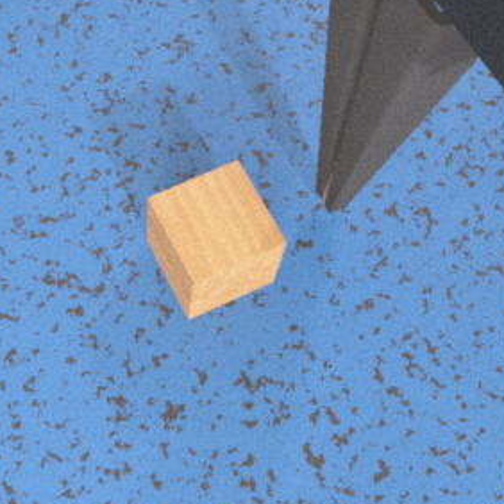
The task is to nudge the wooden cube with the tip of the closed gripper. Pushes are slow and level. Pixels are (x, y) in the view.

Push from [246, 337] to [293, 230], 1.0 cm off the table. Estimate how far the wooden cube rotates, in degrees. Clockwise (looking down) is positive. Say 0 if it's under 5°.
-32
